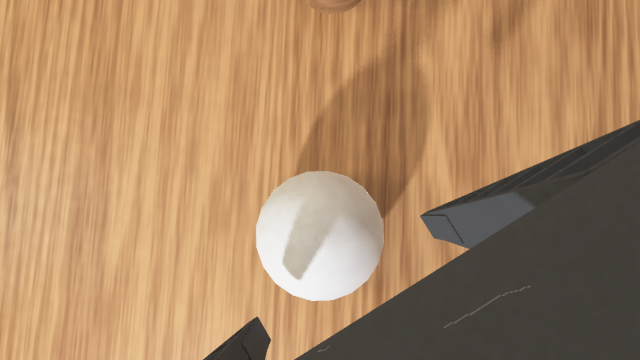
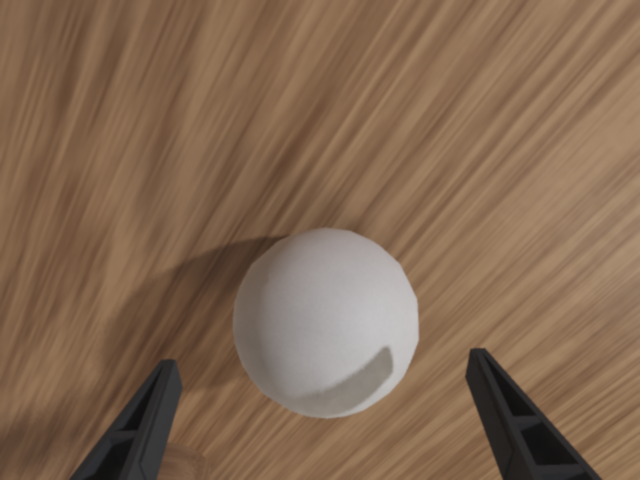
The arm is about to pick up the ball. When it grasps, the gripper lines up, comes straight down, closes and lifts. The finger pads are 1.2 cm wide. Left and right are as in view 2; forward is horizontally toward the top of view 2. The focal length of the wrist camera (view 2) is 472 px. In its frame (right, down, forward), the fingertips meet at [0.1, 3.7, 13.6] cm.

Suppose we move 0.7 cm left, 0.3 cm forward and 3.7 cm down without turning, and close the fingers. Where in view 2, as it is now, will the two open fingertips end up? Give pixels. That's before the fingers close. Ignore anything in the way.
[181, 287] and [417, 278]

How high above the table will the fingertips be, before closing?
4.2 cm

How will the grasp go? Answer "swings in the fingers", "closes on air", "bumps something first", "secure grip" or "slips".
slips

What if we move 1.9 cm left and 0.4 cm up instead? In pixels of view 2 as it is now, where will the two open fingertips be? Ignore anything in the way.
[107, 384] and [403, 373]

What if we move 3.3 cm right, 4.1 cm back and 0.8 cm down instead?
[298, 436] and [535, 427]
